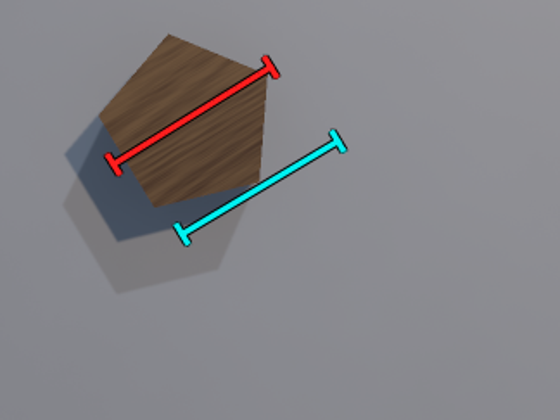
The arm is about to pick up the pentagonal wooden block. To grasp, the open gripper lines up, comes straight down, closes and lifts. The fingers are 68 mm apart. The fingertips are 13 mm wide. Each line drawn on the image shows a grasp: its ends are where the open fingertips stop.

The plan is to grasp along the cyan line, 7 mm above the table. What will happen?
It slips out as the fingers close.
